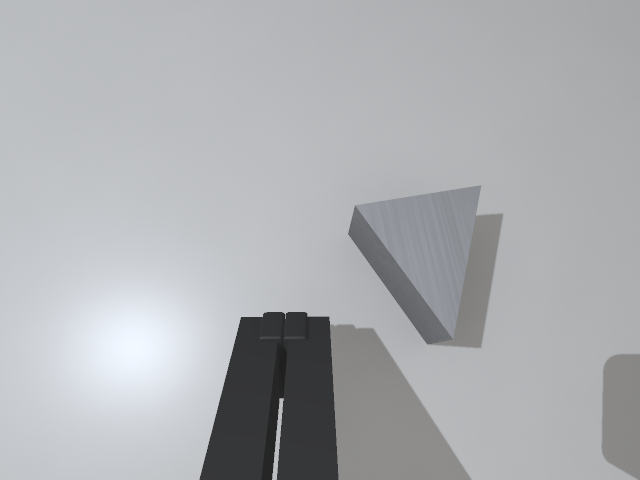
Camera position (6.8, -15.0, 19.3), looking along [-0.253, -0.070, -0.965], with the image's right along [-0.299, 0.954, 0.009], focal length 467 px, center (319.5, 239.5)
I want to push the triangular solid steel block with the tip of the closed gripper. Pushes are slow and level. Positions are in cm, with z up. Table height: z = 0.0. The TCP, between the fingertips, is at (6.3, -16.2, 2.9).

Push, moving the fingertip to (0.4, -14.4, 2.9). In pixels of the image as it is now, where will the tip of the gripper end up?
(384, 202)

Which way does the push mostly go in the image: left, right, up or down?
up

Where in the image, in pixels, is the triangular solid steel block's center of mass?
(418, 253)

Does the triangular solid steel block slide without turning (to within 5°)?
No
